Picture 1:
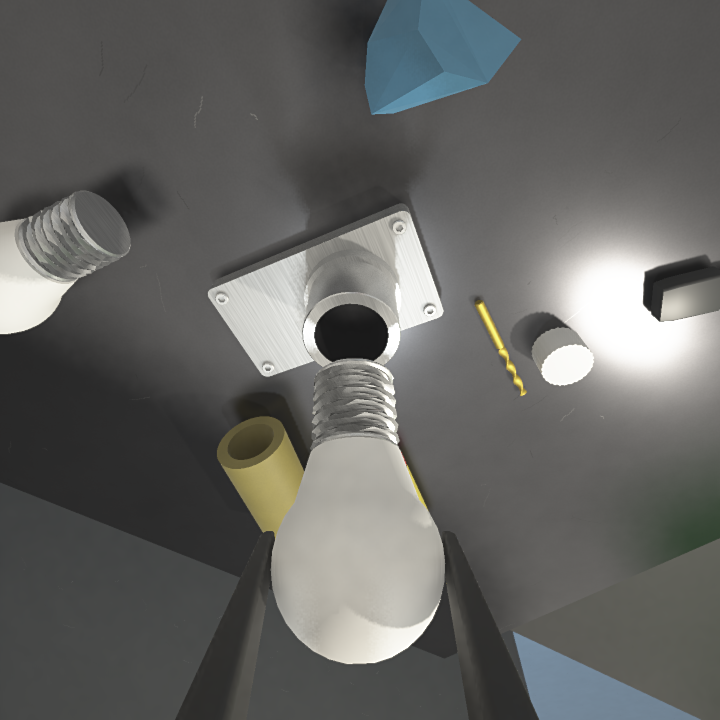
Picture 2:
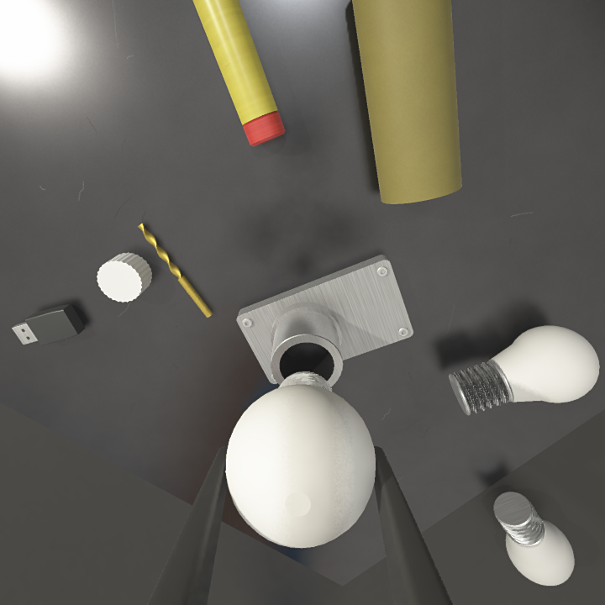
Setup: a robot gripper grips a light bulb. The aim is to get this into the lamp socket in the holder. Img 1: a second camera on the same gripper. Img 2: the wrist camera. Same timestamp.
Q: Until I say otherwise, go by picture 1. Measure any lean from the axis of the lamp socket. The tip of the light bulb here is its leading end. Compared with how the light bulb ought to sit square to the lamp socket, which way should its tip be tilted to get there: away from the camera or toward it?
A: Away from the camera
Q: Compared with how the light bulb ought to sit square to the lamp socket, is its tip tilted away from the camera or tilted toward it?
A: Toward it
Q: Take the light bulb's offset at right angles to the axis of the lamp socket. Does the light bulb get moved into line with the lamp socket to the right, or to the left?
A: left
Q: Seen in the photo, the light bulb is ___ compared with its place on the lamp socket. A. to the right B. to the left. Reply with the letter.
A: A
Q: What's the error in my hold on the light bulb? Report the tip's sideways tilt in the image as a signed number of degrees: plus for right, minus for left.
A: -2.2°
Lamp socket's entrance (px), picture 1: (351, 336)
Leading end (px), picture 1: (353, 379)
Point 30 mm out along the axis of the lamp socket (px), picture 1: (350, 388)
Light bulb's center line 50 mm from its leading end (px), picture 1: (357, 545)
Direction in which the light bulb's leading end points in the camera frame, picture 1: [-0.03, -0.82, 0.57]
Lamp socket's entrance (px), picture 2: (306, 366)
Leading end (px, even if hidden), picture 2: (305, 399)
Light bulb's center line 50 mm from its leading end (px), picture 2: (301, 453)
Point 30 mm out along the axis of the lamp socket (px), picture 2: (307, 406)
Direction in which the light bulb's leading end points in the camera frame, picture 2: [0.03, -0.07, 1.00]
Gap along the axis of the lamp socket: 25 mm
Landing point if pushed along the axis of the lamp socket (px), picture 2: (304, 366)
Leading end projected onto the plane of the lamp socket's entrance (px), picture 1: (354, 336)
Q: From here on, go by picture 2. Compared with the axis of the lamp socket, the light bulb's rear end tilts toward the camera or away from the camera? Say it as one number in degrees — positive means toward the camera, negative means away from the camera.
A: 19.9
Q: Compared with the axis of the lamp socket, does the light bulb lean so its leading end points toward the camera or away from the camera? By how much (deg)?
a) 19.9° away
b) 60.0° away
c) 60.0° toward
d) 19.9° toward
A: a
